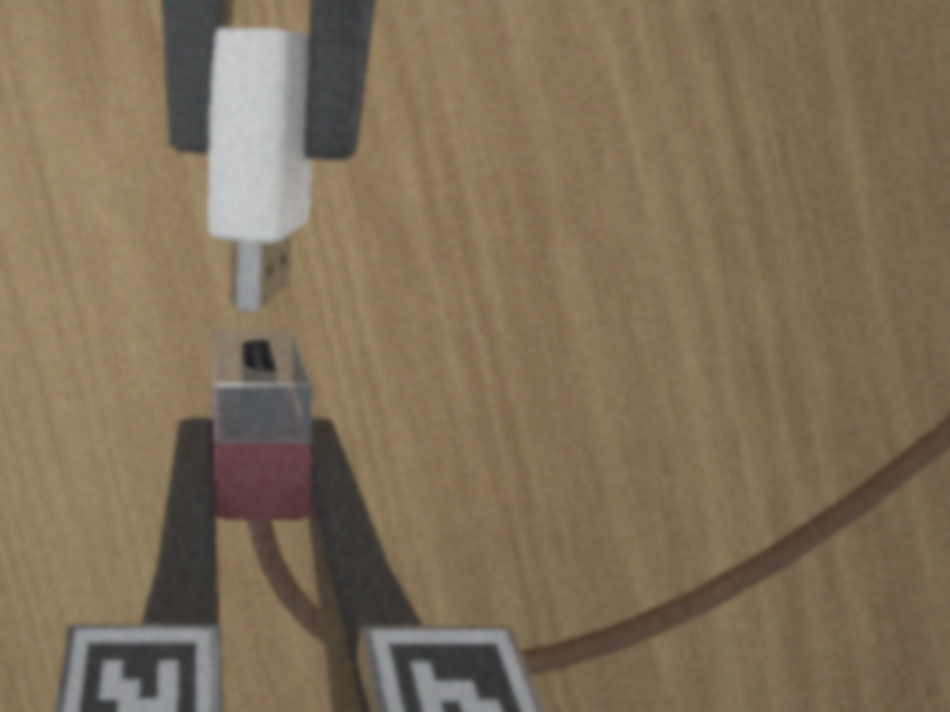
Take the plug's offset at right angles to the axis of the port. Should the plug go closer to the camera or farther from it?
Farther
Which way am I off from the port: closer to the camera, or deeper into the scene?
Closer to the camera.
